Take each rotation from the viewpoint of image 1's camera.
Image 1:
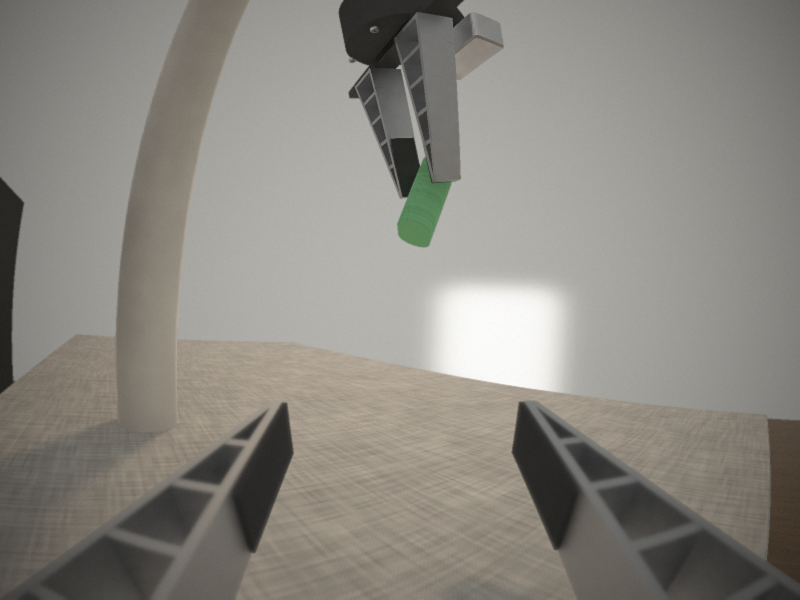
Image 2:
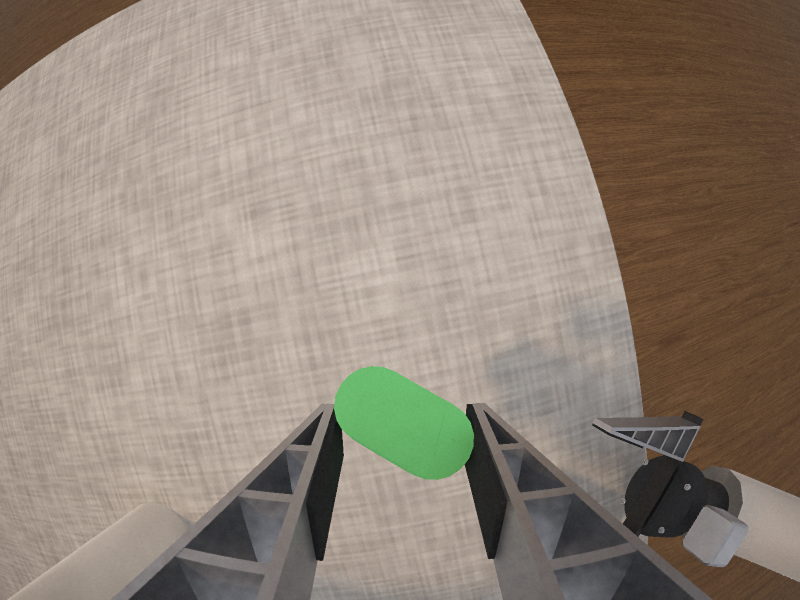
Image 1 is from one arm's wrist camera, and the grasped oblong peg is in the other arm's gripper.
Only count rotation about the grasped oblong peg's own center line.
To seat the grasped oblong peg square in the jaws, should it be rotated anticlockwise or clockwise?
Clockwise

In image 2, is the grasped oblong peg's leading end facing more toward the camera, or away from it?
Away

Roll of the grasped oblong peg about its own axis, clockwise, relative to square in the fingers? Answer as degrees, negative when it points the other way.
-31

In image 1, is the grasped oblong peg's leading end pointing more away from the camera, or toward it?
Toward
